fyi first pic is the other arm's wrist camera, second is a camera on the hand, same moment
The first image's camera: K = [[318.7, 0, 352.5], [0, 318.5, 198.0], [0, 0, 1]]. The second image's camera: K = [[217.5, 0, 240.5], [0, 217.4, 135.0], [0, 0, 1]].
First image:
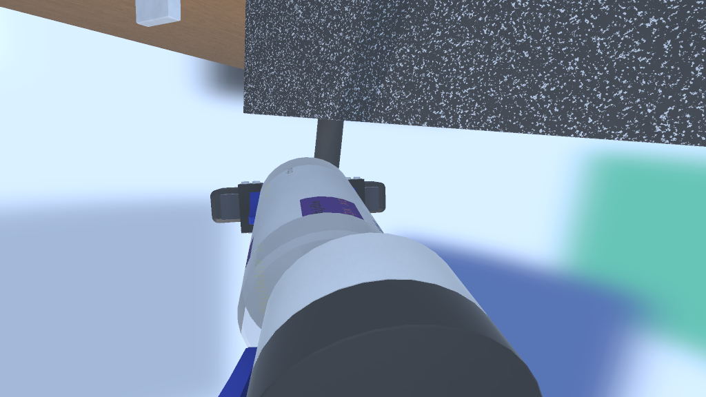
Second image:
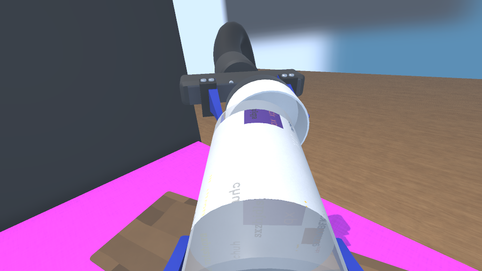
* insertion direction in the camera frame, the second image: [-0.07, -0.51, 0.86]
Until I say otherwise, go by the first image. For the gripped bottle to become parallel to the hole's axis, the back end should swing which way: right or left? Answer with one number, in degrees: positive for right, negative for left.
+5
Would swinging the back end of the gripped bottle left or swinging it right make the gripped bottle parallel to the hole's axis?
right
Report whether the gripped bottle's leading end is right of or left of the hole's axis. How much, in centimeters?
left, 1.15 cm
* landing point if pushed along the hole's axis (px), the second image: (253, 132)
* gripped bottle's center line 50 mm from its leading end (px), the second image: (256, 181)
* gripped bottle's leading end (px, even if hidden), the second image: (253, 135)
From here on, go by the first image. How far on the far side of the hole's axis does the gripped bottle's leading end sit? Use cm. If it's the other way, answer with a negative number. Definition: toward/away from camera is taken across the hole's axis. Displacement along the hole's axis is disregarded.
-0.28
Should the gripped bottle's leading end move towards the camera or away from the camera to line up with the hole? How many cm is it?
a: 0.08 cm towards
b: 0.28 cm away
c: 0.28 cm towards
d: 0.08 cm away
b
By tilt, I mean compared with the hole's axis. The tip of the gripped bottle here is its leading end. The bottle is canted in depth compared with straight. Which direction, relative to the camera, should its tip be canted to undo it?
Toward the camera
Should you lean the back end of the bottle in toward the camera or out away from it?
away
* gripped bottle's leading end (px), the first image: (330, 313)
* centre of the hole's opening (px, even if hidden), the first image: (366, 323)
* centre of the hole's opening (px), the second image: (267, 130)
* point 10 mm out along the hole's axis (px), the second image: (270, 137)
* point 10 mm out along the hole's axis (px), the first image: (362, 305)
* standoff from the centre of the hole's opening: 0.48 cm
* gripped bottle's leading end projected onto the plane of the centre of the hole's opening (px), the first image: (331, 323)
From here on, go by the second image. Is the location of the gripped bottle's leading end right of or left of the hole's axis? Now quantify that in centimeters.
left, 1.16 cm
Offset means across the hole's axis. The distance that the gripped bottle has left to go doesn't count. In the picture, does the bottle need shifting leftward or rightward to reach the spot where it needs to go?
It needs shifting rightward.
